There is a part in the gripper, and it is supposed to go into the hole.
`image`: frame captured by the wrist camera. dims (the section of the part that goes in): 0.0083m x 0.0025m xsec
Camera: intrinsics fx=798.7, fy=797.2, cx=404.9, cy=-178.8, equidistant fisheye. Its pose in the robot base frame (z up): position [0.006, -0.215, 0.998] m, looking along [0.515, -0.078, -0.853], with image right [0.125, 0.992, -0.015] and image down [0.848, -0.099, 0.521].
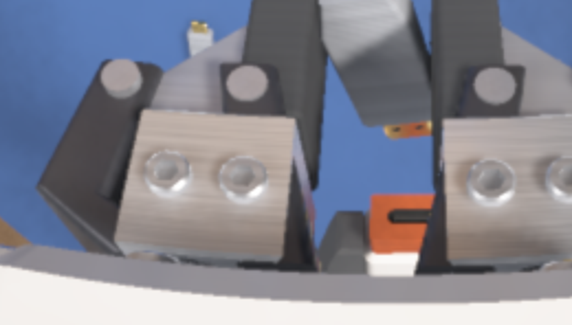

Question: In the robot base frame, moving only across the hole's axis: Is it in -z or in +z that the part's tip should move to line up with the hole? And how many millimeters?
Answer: +z, 3.9 mm

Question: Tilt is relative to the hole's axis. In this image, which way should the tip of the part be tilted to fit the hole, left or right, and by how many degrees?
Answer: Left, 12 degrees

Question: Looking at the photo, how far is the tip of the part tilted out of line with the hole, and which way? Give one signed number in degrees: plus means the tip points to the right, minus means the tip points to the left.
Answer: 12°

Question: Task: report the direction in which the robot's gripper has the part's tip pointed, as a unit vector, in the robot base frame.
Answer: [0.99, 0.08, -0.12]

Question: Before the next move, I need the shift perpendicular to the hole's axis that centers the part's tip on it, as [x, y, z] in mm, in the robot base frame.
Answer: [0.5, 0.1, 3.9]

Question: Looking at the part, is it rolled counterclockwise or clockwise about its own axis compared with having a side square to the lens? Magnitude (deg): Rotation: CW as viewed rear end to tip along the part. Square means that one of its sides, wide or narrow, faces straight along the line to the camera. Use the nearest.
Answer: clockwise, 19 deg

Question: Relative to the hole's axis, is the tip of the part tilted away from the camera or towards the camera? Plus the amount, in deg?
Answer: 0 deg

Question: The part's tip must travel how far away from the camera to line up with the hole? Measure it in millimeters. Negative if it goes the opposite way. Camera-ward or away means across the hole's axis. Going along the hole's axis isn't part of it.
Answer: -3.9

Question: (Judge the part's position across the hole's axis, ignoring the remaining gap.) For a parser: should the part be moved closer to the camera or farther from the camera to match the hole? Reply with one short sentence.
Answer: It should be moved closer to the camera.

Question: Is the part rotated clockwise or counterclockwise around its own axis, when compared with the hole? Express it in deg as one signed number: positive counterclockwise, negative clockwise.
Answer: -1

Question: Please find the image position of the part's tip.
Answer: x=411, y=131

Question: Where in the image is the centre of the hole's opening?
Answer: x=411, y=216

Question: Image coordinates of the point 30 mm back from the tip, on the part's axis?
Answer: x=367, y=22

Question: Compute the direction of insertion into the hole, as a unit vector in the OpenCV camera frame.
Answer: [0.00, 0.78, 0.63]

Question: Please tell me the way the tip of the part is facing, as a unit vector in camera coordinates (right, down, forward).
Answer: [0.20, 0.77, 0.61]

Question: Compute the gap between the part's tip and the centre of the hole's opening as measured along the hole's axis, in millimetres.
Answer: 26.4 mm

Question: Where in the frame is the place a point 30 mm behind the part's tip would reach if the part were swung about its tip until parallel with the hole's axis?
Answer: x=413, y=21

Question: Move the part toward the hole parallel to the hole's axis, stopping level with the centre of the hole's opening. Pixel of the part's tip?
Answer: x=411, y=197
